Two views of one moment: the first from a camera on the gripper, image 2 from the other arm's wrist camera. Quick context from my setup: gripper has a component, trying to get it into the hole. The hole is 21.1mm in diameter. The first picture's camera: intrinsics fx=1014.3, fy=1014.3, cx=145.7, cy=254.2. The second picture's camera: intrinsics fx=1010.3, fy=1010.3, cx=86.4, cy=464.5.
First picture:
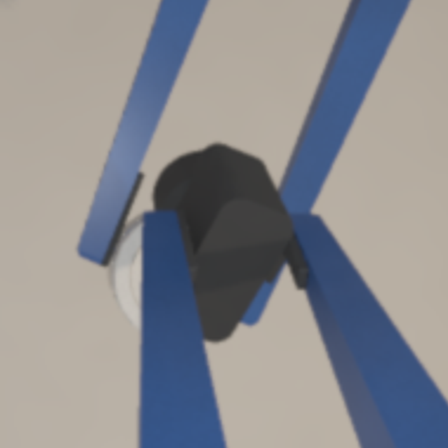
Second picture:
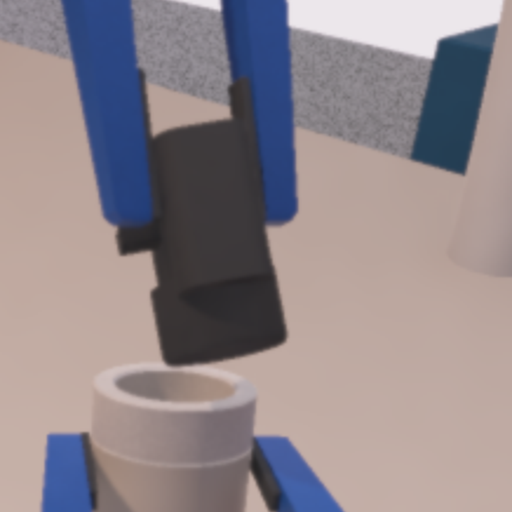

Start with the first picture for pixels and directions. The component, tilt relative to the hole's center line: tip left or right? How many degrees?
1° left

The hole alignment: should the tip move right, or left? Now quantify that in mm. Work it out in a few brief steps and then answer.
Tip at (200, 192), hole at (180, 277)
Gap along the axis ≈ 10.3 mm
Pushed straight in, it lands at (193, 192)
Its miss has a component of 12.2 px right
Scale that way ≈ 4.65 px/mm
Offset = 12.2 / 4.65 = 2.6 mm
Answer: 2.6 mm left

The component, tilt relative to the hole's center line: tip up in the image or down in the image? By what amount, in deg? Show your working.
Tip at (200, 192)
30 mm back along its center line: (225, 269)
If it were straight, that would be at (226, 194)
The difference has a component of 75.7 px down in the image
At about 5.7 px/mm, that's 75.7 / 5.7 = 13.3 mm
Its rear end leans asin(13.3 / 30) = 26° that way, so its tip points up in the image
Answer: 26° up

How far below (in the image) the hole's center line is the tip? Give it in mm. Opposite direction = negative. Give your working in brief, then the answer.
Tip at (200, 192), hole at (180, 277)
Gap along the axis ≈ 10.3 mm
Pushed straight in, it lands at (193, 192)
Its miss has a component of 85.5 px up in the image
Scale that way ≈ 4.69 px/mm
Offset = 85.5 / 4.69 = 18.2 mm
Answer: -18.2

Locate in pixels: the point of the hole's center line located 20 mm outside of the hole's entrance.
(194, 287)

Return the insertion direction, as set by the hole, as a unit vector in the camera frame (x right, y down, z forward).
[-0.10, -0.07, 0.99]

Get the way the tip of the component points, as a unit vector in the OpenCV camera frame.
[-0.10, -0.50, 0.86]

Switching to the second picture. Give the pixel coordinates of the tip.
(225, 353)

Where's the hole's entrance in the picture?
(175, 383)

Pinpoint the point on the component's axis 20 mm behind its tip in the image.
(202, 229)

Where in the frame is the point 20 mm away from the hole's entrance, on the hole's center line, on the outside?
(183, 270)

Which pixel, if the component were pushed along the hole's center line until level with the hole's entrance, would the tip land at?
(220, 415)
